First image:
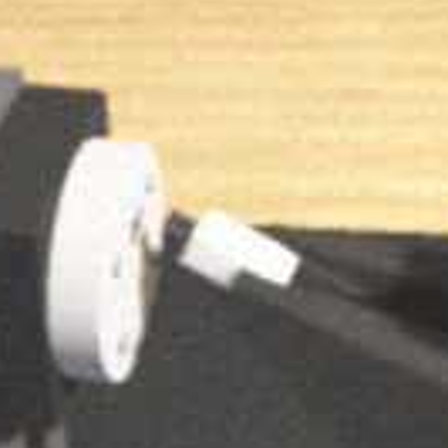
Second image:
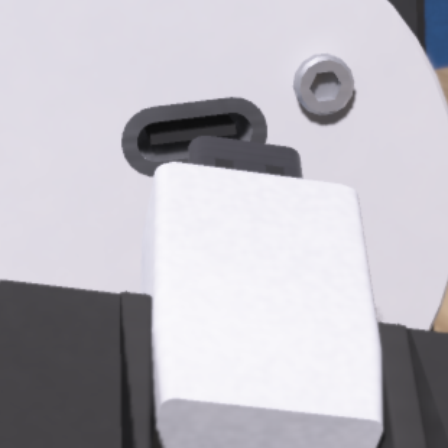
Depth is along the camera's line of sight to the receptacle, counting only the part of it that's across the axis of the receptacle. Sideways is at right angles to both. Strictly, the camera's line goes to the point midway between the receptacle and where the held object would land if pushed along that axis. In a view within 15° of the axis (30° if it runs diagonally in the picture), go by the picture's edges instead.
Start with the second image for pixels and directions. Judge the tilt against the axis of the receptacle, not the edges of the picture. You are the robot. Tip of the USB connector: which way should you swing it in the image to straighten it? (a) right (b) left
b

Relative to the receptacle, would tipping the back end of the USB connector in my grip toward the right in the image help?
Yes

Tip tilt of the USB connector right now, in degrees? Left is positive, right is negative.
-17°

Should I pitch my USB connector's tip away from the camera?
Yes.

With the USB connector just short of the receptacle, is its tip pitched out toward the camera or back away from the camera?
Out toward the camera

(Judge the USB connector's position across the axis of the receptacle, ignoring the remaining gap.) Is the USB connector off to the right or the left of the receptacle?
It's off to the right.

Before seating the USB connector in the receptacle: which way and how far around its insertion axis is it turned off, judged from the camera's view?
clockwise 14°
